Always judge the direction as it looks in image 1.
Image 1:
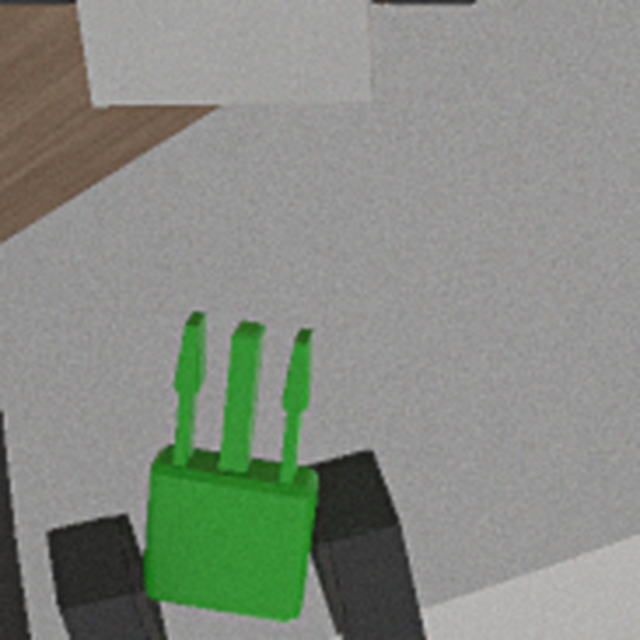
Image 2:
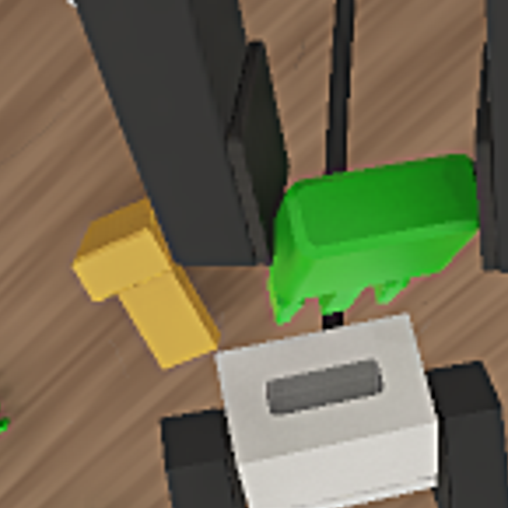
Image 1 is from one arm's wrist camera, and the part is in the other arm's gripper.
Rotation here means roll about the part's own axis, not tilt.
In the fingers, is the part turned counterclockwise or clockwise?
clockwise
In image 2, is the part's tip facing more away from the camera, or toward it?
away
